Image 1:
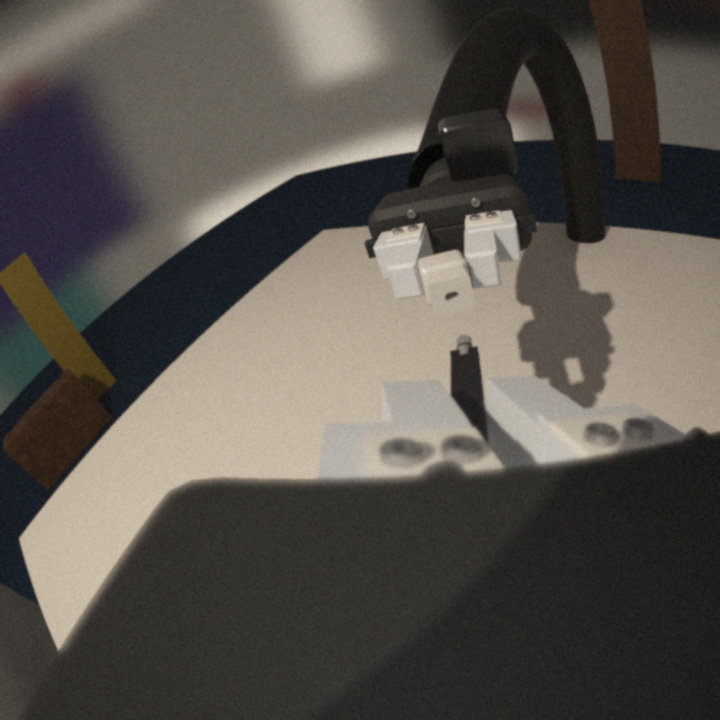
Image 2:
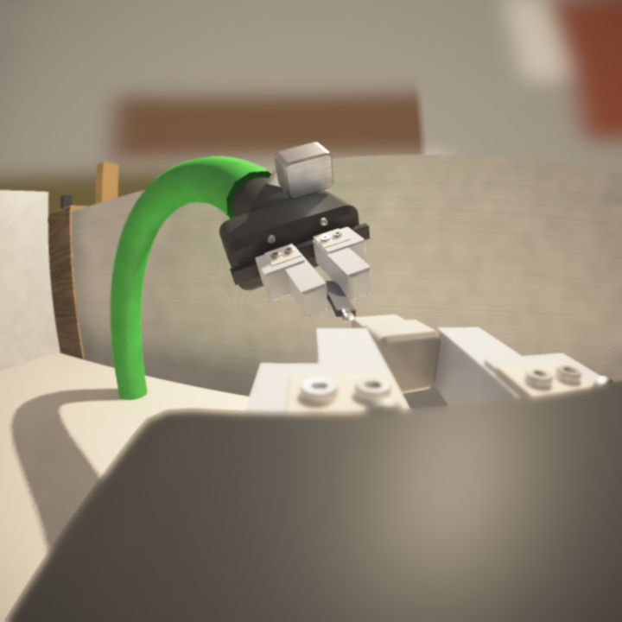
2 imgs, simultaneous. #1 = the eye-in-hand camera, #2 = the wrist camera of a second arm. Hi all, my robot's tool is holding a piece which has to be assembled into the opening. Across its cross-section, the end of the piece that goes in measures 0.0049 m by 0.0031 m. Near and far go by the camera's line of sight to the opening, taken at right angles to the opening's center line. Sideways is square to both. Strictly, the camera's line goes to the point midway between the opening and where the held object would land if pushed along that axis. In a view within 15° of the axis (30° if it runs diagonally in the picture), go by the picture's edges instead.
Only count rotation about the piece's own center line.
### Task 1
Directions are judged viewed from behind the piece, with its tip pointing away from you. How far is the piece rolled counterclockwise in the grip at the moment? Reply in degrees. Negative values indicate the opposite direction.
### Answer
18
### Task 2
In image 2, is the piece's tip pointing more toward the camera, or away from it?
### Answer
toward
